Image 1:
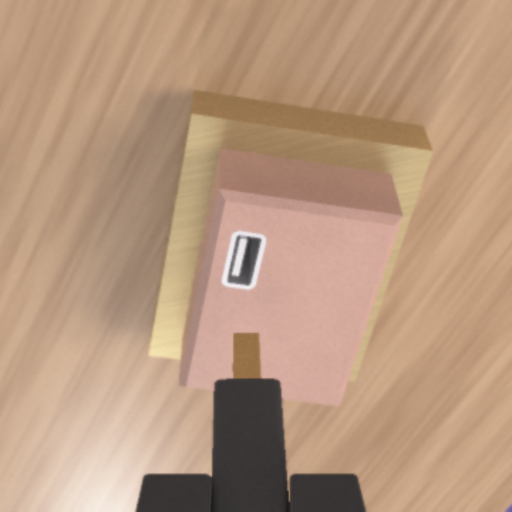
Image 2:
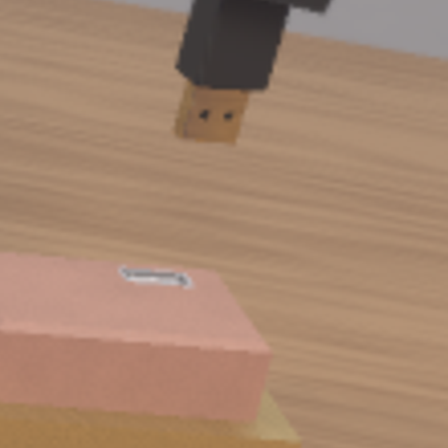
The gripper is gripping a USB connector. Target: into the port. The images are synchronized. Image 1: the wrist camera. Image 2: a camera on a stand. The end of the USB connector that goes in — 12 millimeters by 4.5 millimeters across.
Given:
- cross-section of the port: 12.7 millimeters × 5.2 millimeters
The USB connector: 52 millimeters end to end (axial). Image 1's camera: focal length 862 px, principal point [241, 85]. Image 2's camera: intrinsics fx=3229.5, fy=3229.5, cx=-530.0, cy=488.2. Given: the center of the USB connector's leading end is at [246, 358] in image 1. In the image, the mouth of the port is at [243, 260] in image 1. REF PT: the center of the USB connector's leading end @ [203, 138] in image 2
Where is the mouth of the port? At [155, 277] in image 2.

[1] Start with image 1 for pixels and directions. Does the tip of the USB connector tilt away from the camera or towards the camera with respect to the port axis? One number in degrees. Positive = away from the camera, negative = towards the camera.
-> 2.2

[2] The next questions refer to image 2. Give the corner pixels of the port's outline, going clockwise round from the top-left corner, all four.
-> [121, 269], [182, 274], [190, 285], [128, 279]

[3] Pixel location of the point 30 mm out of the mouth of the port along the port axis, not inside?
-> [189, 136]

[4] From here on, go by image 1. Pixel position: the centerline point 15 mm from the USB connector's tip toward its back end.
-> [247, 428]

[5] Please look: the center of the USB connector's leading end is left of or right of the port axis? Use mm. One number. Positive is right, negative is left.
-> 0.2

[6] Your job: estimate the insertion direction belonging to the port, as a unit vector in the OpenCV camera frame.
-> [-0.01, -0.47, 0.88]

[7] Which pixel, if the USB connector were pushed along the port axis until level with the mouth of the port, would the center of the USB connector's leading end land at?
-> [244, 248]

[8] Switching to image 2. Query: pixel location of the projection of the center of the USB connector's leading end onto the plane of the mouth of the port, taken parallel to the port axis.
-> [170, 277]

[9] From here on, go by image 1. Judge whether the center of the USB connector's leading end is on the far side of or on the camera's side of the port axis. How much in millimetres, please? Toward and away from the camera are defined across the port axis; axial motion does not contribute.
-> 3.1 mm to the camera's side

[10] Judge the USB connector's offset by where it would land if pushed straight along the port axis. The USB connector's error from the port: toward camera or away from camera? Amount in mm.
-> Toward camera, 3.1 mm.

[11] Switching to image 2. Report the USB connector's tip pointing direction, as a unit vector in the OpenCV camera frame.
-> [-0.16, 0.88, 0.44]

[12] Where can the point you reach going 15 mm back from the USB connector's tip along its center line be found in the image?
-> [224, 66]

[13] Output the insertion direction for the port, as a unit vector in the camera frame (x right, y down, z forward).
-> [-0.12, 0.88, 0.45]

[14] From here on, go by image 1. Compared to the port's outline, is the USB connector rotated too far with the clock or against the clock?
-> against

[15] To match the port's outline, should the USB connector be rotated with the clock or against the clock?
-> with
